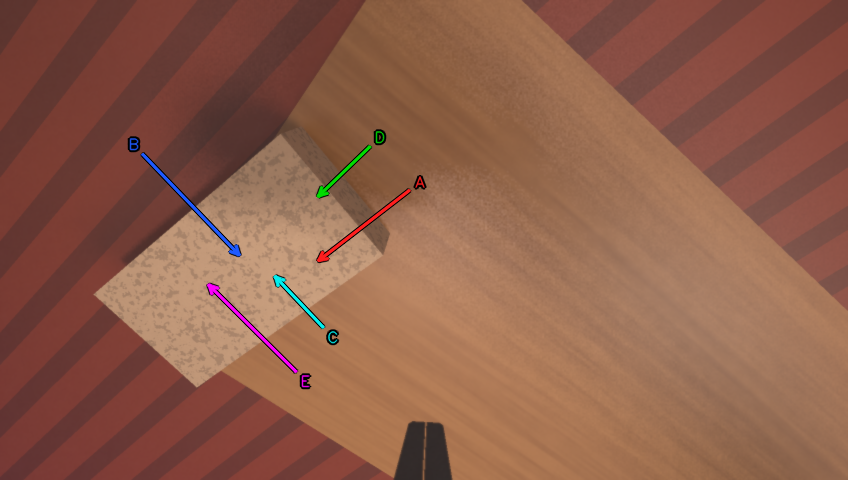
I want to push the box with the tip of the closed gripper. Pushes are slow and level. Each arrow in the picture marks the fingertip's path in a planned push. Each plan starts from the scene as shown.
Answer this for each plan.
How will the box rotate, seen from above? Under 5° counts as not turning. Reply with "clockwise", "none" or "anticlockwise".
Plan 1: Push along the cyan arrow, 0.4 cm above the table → none
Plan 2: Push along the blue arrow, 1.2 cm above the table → none
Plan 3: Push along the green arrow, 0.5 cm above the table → none
